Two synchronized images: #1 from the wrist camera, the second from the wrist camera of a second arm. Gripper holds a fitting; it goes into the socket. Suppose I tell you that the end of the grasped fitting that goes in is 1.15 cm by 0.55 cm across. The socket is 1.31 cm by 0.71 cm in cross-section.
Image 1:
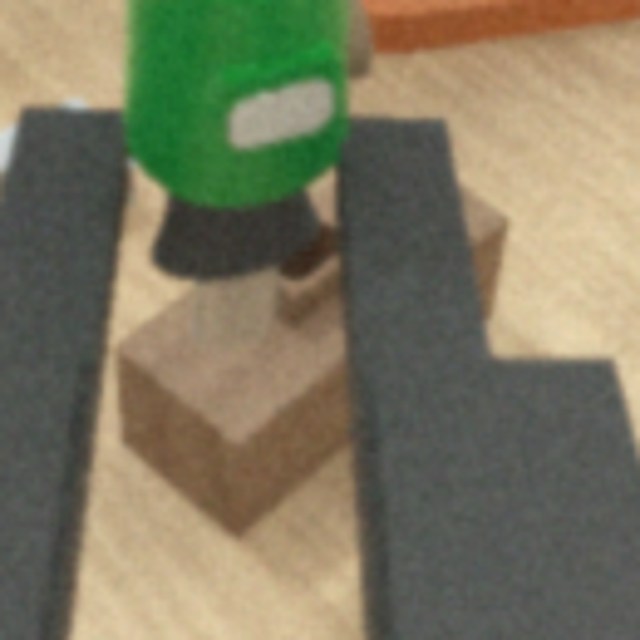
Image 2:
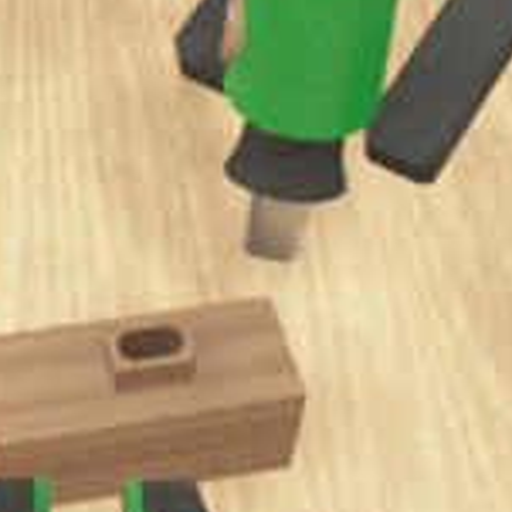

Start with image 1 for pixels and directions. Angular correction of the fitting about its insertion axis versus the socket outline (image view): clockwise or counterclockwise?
counterclockwise
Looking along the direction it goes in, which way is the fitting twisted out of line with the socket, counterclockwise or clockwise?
It's twisted 24.5° clockwise out of line.
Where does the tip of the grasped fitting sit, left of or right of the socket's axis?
Left
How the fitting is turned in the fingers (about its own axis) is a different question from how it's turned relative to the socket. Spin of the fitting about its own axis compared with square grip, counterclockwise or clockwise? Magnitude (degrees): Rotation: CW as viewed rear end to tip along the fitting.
22.1° counterclockwise
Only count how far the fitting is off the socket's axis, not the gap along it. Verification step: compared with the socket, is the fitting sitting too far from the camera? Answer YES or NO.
NO
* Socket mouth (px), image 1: (308, 250)
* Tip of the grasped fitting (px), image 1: (234, 331)
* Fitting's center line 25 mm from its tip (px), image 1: (235, 208)
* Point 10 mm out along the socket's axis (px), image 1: (310, 205)
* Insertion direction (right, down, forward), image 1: [-0.01, 0.71, 0.70]
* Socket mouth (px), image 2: (150, 343)
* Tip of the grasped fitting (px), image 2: (270, 250)
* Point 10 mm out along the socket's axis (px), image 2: (154, 310)
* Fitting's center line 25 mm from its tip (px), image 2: (289, 154)
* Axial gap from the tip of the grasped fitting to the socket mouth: 11.3 mm
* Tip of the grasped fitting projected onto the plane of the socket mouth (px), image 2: (263, 288)
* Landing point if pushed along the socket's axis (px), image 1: (234, 381)
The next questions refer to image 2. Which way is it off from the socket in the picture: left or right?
Right
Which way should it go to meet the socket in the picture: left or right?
Left
